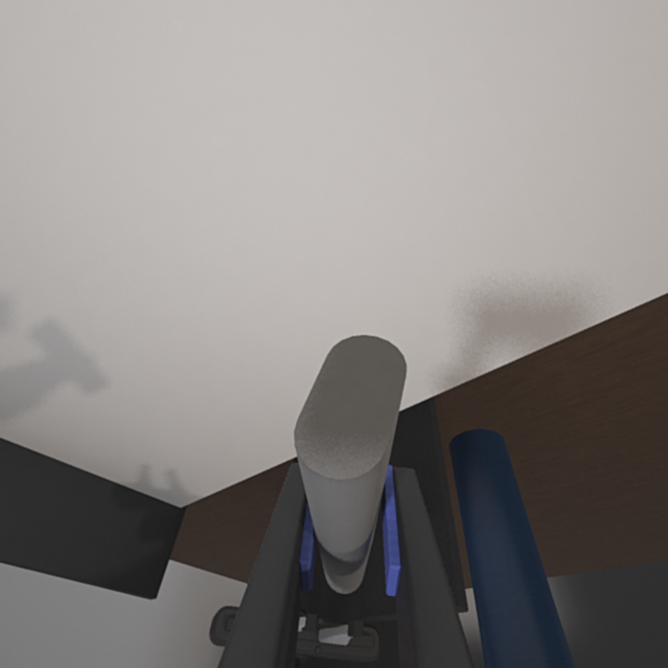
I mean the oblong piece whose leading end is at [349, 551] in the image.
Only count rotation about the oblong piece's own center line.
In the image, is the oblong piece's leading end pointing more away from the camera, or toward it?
away
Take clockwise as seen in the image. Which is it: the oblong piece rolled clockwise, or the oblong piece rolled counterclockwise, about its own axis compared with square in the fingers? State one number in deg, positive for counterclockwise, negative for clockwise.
-16.3
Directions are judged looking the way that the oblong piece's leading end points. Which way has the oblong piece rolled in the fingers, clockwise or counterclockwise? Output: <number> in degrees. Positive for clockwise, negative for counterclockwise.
+16.3
